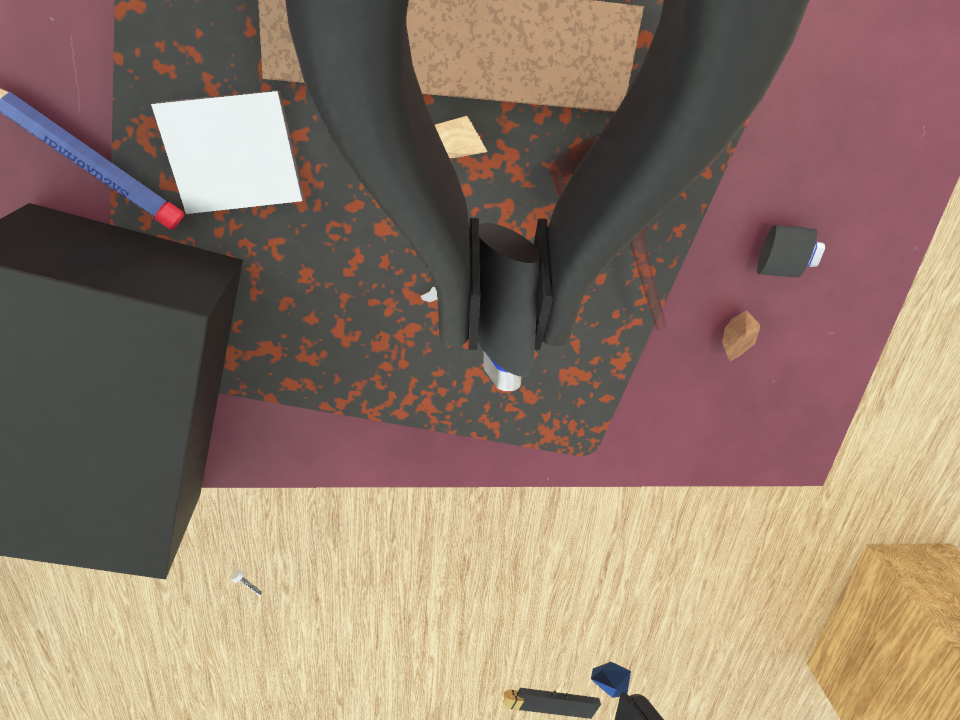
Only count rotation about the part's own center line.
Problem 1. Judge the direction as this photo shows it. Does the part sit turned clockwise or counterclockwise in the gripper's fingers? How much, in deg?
Counterclockwise, 16°
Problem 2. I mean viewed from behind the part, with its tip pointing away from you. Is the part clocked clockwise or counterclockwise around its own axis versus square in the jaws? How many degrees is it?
Counterclockwise, 16°
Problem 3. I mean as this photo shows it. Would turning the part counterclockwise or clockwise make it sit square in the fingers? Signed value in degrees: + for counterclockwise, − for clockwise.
-16
